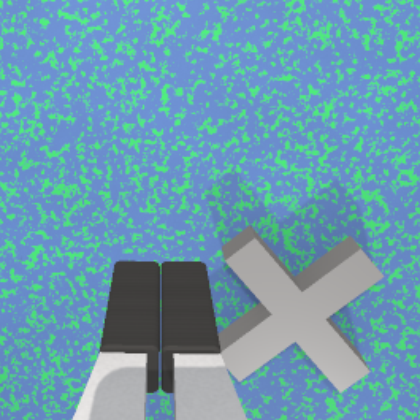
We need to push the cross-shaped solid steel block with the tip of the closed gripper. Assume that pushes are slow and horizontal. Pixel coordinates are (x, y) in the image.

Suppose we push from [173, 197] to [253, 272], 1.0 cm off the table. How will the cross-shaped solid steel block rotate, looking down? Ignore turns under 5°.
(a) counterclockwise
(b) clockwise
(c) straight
c
